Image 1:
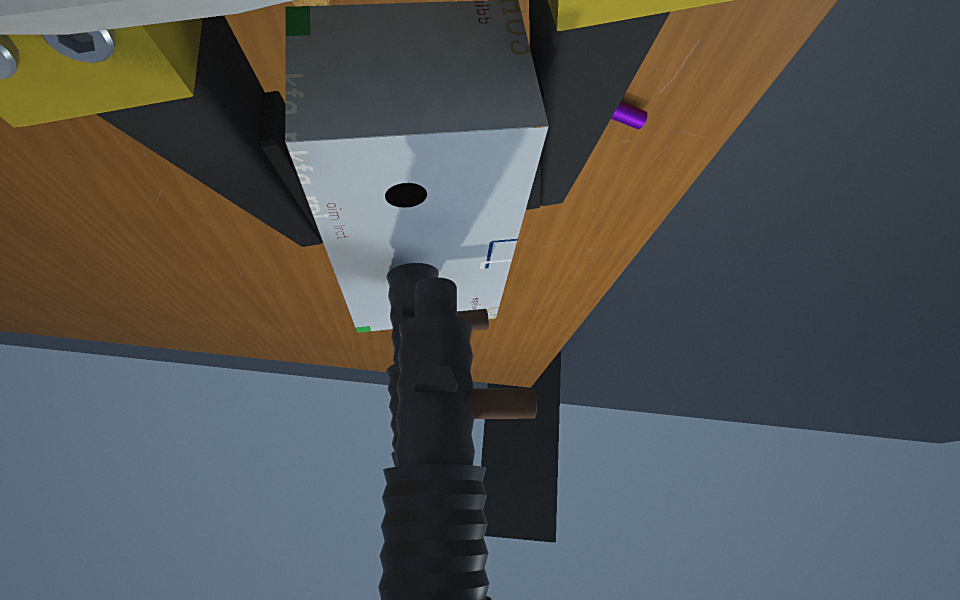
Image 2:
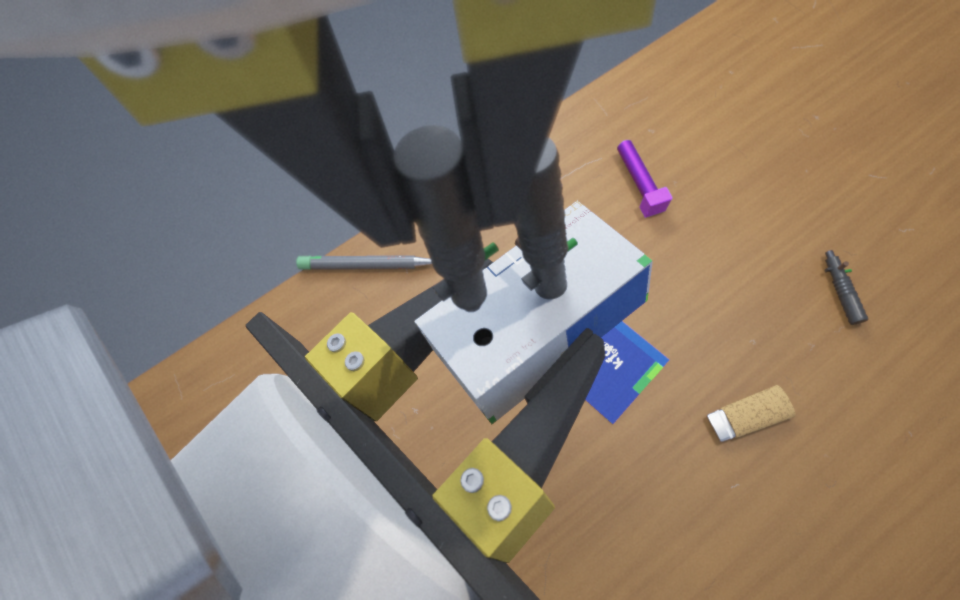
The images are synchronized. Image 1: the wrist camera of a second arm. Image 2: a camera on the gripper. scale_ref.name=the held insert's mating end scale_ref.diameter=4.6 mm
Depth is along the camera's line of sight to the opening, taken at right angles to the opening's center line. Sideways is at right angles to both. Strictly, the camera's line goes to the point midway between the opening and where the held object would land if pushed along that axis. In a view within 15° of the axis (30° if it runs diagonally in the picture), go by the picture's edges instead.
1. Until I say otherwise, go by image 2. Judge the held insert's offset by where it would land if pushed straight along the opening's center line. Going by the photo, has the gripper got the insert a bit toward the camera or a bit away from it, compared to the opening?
A bit away from the camera, 3 mm.
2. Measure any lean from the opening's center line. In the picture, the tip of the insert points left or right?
left
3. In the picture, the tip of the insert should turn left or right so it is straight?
right
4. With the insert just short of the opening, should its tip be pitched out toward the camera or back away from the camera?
Out toward the camera
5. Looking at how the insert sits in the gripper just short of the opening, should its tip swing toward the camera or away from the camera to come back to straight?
Its tip should swing 5.8° toward the camera.
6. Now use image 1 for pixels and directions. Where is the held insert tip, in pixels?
[436, 285]
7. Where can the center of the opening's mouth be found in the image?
[406, 195]
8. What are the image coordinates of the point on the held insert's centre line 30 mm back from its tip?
[434, 586]
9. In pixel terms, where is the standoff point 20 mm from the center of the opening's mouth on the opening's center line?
[422, 357]
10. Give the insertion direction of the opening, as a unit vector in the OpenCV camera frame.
[-0.13, -0.91, 0.39]
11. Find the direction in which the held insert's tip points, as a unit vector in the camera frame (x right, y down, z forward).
[-0.02, -0.93, 0.37]
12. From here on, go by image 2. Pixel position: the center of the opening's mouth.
[483, 337]
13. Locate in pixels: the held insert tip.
[471, 303]
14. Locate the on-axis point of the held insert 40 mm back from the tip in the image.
[438, 188]
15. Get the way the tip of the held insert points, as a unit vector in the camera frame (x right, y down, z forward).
[0.12, 0.43, 0.89]
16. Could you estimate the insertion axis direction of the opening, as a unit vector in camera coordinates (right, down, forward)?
[0.21, 0.49, 0.85]
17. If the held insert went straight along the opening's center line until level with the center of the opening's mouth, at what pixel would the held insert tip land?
[482, 327]
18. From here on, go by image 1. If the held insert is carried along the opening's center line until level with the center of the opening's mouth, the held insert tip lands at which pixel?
[426, 201]
